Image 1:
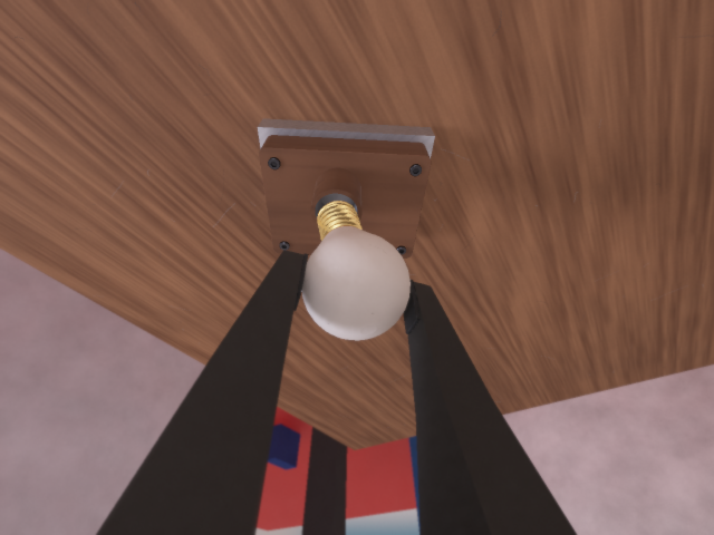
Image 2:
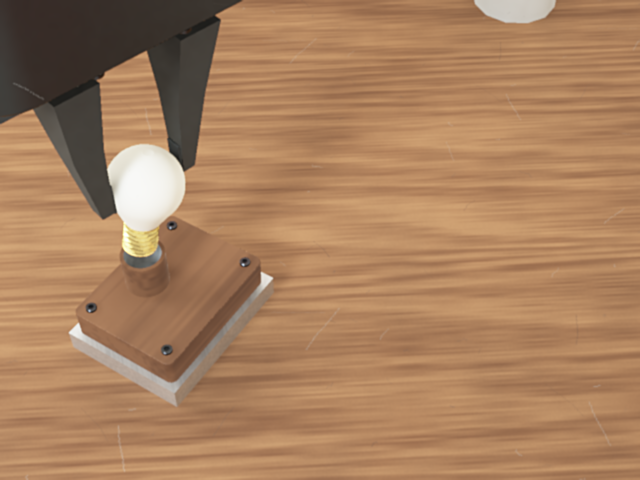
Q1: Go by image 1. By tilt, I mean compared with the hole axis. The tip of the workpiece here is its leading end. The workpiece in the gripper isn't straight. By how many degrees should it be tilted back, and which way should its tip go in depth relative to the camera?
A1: 4°, tip away from the camera
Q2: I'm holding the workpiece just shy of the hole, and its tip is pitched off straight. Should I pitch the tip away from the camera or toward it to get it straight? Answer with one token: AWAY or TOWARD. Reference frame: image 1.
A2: AWAY
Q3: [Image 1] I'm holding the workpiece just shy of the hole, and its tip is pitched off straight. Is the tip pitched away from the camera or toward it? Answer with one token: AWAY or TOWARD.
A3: TOWARD
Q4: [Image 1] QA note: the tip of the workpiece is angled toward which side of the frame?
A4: Left
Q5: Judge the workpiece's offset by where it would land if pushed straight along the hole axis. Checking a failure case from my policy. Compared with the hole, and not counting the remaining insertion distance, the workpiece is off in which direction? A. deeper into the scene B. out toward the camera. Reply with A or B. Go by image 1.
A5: B
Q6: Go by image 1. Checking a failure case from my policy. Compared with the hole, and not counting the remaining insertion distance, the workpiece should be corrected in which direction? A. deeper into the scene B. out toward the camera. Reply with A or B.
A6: A
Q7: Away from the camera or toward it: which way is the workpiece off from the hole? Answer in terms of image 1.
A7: toward
